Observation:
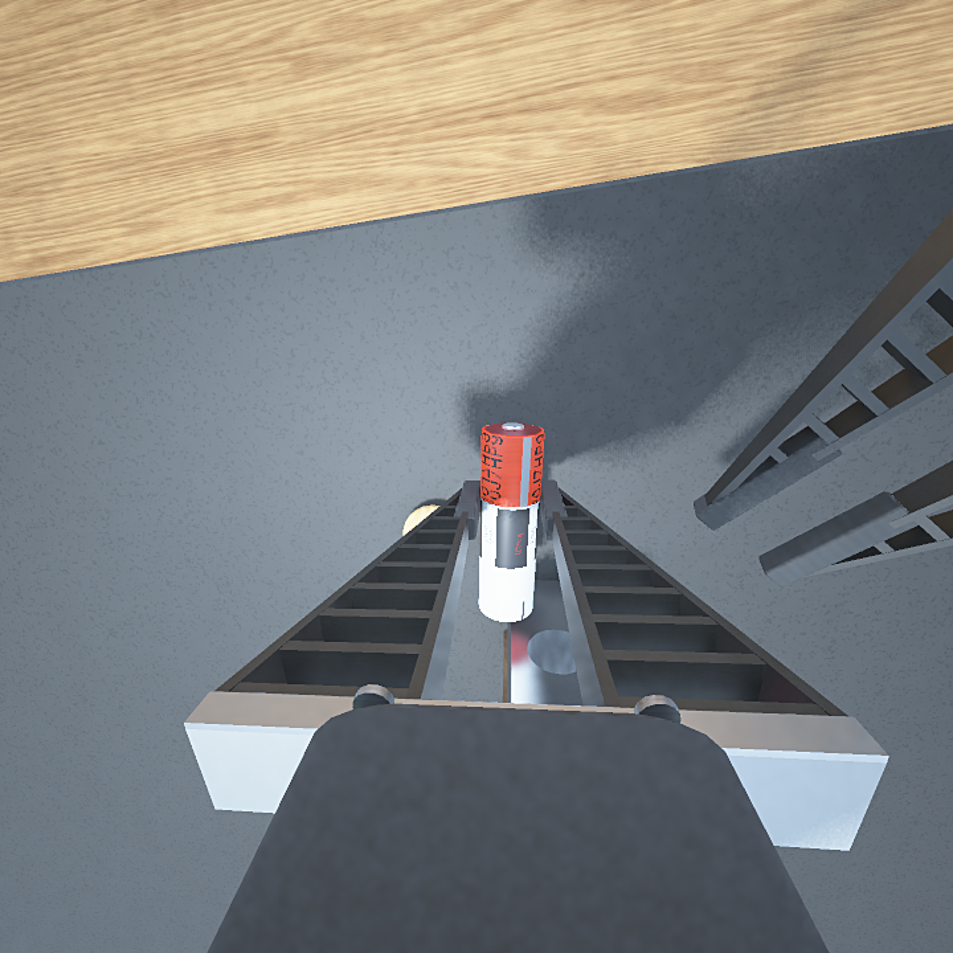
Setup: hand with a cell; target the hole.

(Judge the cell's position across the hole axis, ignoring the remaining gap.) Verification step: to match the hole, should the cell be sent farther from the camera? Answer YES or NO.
NO
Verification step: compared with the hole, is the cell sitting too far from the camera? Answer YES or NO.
YES
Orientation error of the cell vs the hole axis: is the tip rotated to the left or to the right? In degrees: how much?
3° left
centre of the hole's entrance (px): (557, 650)
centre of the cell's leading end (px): (505, 604)
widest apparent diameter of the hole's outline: 62 px
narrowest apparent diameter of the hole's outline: 43 px
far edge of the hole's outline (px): (556, 629)
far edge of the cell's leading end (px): (507, 588)
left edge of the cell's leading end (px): (478, 602)
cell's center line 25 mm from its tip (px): (507, 548)
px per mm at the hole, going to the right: 2.8
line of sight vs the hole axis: 48°
